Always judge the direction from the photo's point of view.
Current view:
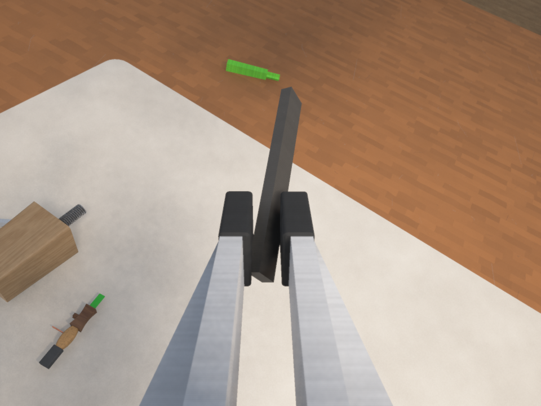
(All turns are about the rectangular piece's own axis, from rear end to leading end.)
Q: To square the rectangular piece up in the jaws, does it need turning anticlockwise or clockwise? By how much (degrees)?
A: 29° clockwise

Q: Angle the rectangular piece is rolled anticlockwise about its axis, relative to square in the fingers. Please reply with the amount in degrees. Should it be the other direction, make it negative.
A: 29
